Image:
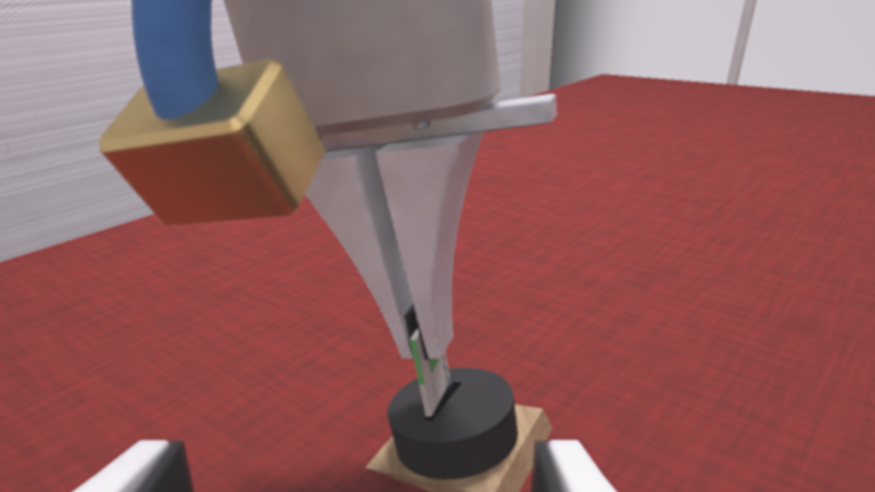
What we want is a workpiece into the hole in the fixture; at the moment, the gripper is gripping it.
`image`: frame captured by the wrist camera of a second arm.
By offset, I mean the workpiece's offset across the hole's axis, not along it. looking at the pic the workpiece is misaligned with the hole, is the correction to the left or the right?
to the right
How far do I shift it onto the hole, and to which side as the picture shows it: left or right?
1 mm to the right
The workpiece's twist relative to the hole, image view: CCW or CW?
CCW
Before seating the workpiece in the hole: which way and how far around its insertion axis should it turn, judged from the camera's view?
clockwise 10°
